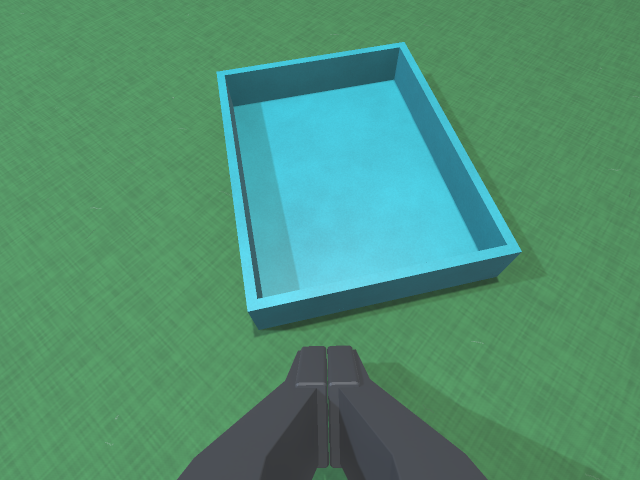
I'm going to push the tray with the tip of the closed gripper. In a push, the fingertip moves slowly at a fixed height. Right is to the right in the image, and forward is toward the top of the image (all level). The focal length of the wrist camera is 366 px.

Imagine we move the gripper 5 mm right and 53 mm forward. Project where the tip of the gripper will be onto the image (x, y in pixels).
[338, 242]

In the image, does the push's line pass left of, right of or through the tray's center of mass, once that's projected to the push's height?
Through it

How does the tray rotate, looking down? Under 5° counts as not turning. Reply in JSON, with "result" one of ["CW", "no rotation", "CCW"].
{"result": "no rotation"}

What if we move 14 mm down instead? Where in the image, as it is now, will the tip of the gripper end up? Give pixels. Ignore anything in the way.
[327, 385]

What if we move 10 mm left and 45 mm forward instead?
[302, 260]
